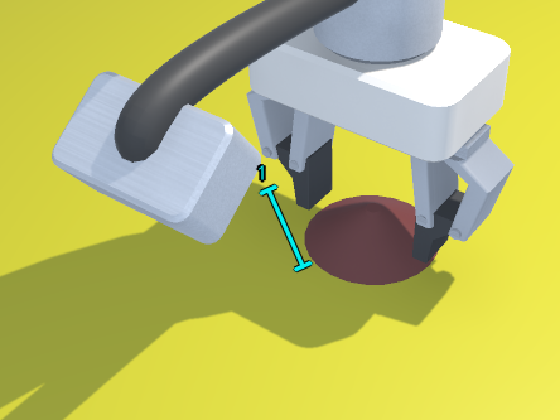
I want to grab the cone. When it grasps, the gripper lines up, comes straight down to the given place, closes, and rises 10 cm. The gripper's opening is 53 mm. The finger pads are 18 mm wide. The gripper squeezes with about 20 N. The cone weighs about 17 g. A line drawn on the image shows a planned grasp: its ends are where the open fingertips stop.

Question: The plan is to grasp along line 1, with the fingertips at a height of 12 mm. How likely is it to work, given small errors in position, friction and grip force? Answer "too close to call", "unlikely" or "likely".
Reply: unlikely
